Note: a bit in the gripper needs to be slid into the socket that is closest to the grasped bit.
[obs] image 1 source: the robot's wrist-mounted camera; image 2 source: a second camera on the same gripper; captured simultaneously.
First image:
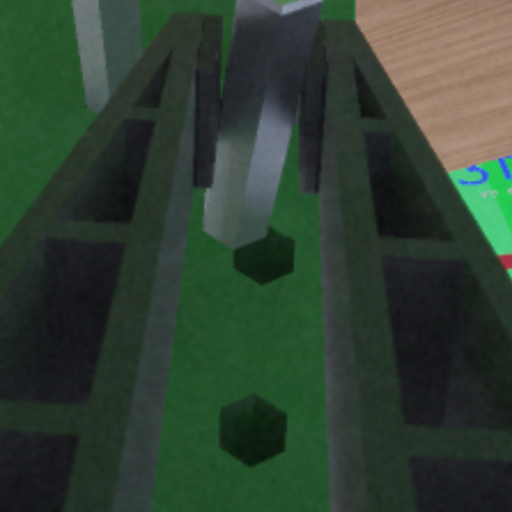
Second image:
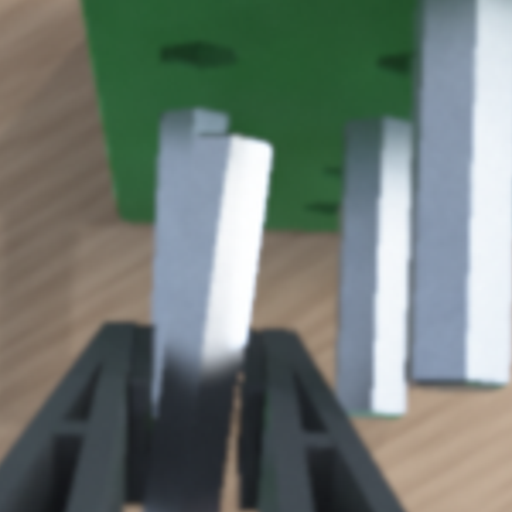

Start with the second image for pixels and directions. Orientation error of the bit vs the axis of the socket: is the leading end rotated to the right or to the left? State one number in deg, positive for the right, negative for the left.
+5
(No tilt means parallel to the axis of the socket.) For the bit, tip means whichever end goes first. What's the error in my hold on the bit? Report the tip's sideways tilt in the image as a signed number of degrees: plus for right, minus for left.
5°
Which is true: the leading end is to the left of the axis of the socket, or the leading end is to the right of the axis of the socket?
Right
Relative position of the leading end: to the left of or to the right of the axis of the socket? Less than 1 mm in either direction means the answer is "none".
Right
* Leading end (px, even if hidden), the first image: (234, 219)
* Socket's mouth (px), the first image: (263, 253)
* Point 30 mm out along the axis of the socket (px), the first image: (272, 117)
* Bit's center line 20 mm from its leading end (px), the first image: (253, 126)
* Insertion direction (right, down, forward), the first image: [0.01, 0.61, 0.79]
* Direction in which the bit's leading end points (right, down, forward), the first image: [-0.08, 0.60, 0.79]
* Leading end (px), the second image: (231, 142)
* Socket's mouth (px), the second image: (198, 56)
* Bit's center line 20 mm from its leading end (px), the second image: (204, 340)
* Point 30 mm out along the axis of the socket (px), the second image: (184, 351)
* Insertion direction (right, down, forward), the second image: [0.05, -1.00, 0.08]
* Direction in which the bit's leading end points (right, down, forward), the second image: [0.14, -0.99, 0.08]
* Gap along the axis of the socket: 8.9 mm
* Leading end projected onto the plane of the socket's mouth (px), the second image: (235, 55)
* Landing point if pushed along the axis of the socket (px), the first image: (234, 255)
